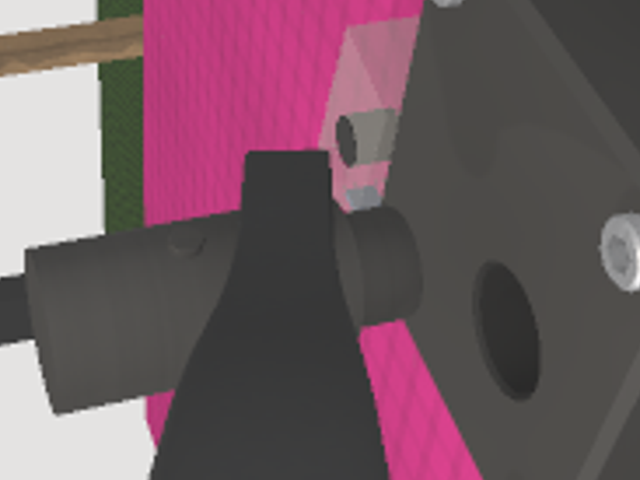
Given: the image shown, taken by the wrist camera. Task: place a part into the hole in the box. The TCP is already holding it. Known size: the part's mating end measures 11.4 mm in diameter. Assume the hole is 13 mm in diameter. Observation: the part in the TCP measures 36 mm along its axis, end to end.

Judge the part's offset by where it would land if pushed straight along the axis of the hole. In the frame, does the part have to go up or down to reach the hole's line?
It has to go down in the frame.
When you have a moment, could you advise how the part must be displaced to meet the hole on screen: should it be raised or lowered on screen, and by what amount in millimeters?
Lowered, 8.8 mm
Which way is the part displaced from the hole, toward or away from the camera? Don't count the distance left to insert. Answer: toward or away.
away
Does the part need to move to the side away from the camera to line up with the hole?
No
